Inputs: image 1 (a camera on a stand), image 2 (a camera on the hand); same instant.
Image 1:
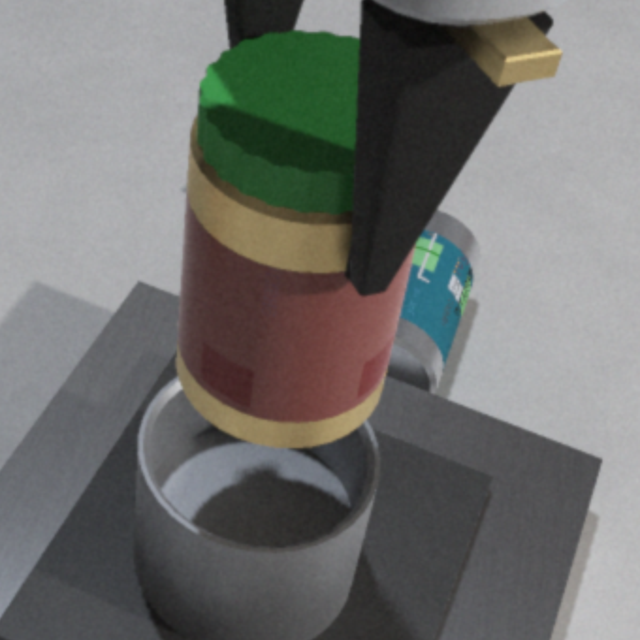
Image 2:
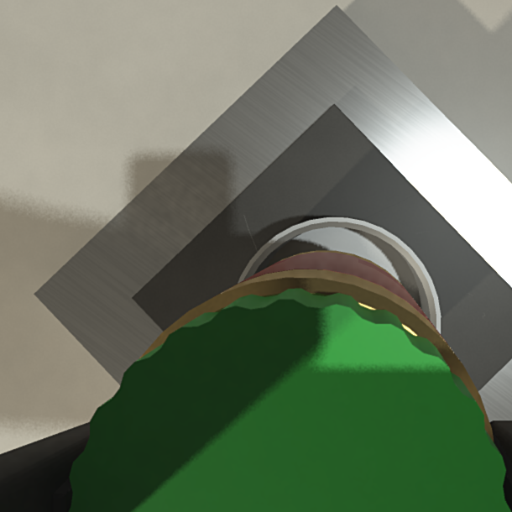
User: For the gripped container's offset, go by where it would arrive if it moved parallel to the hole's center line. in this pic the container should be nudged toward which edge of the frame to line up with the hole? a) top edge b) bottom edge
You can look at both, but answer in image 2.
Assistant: a
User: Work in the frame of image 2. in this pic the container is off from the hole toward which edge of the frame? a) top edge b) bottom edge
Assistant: b
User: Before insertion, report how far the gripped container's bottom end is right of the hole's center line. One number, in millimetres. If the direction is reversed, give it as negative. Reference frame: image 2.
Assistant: -1.6
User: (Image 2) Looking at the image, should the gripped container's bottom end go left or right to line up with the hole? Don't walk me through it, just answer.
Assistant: Right
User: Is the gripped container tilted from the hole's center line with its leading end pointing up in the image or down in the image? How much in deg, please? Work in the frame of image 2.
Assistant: 1° down
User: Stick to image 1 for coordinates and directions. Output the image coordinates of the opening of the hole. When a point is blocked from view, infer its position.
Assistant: (258, 448)
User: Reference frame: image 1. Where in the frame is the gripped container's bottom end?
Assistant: (278, 369)
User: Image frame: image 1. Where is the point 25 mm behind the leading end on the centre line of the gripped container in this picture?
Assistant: (287, 309)
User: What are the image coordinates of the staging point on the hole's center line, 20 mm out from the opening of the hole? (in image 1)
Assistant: (264, 406)
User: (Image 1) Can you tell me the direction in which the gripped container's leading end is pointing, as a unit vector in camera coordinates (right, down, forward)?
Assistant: [-0.01, 0.74, 0.67]
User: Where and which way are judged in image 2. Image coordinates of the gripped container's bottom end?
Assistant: (325, 352)
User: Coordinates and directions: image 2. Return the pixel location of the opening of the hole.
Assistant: (335, 322)
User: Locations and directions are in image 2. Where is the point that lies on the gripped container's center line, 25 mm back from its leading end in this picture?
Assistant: (320, 375)
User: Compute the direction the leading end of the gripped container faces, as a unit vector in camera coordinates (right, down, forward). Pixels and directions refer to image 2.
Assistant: [0.00, 0.04, 1.00]
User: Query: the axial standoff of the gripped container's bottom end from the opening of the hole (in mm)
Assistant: 38.1
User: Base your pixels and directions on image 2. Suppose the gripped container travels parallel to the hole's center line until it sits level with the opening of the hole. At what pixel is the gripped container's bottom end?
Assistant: (330, 327)
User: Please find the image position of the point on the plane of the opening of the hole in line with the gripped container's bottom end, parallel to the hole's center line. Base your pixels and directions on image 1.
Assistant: (265, 450)
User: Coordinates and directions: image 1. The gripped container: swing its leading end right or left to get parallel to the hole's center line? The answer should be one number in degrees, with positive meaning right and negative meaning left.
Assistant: -1
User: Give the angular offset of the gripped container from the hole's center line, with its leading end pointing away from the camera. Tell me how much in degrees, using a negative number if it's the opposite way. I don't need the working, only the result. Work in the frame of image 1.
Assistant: 0
